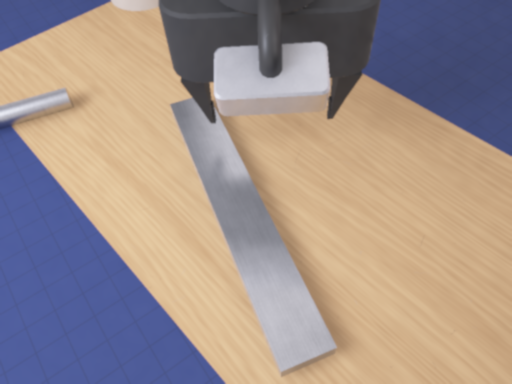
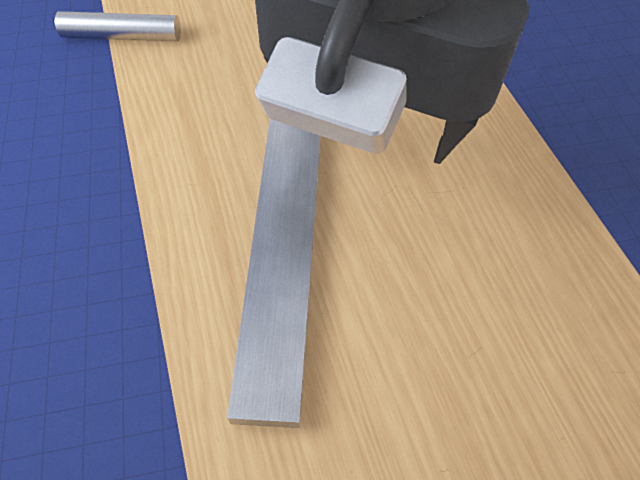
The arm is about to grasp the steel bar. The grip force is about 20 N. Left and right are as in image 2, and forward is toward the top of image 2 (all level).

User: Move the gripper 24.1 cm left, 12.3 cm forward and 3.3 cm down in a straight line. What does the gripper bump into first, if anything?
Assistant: Nothing
